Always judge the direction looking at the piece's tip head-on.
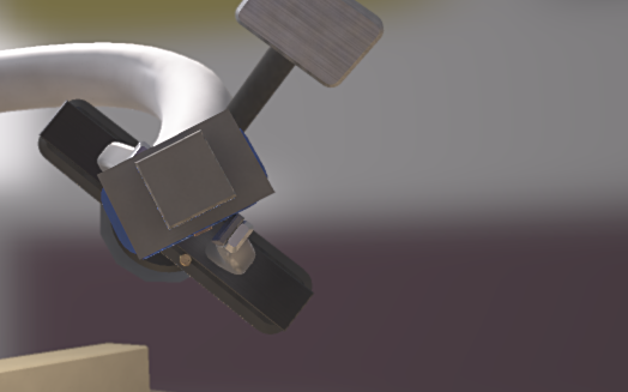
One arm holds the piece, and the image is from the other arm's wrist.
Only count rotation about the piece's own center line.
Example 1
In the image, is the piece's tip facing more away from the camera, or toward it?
Toward
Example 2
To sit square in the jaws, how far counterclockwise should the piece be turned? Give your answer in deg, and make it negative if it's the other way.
25
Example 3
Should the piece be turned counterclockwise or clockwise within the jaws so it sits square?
Counterclockwise
